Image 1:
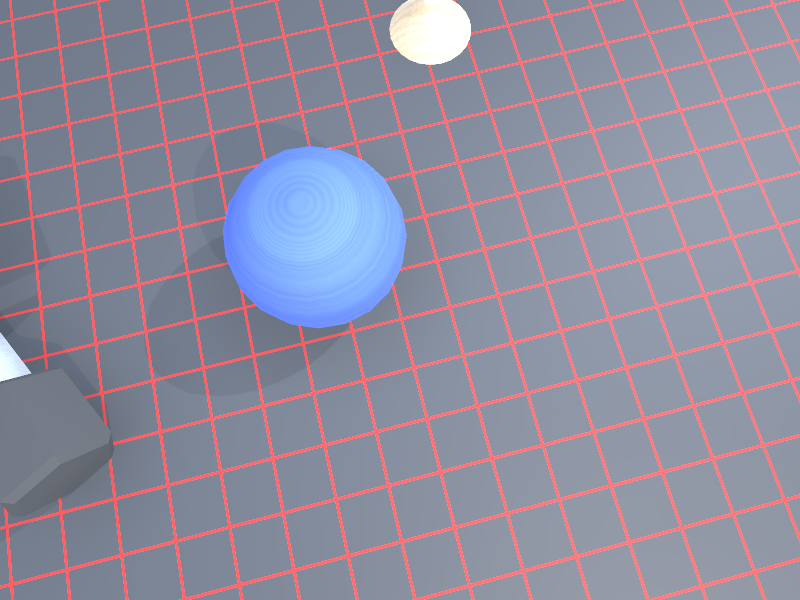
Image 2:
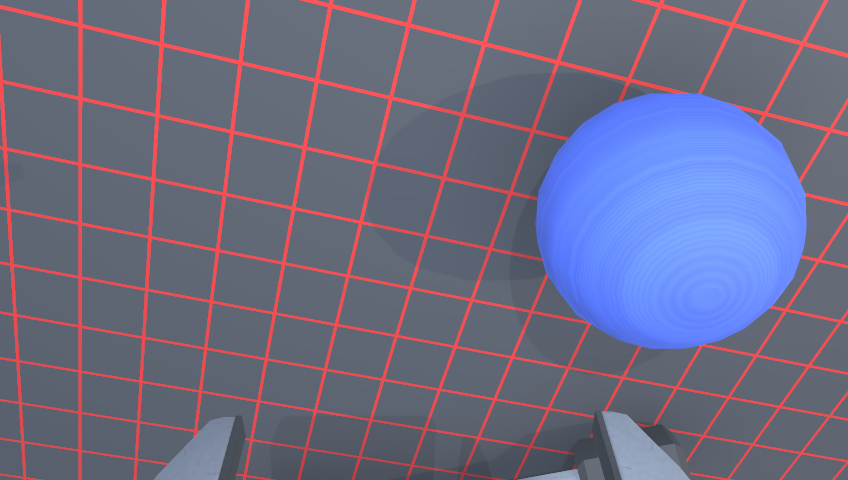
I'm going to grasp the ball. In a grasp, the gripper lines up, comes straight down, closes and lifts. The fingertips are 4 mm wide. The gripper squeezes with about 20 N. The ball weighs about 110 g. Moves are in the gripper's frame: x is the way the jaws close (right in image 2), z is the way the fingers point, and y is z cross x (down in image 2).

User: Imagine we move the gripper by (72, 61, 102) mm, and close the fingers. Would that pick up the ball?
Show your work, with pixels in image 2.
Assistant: Open fingertips: (563, 312) and (728, 310)
Their height above the table: 31 mm
Way in: clear.
The fingers overlap it by 16 mm from their tips.
They only catch its edge, so the first finger pushes it aside.
Answer: No

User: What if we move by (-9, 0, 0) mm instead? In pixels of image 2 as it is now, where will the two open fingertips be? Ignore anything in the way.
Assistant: (182, 426) and (531, 421)

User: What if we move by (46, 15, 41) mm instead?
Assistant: (512, 324) and (762, 321)

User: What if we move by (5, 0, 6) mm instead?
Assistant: (284, 395) and (617, 390)
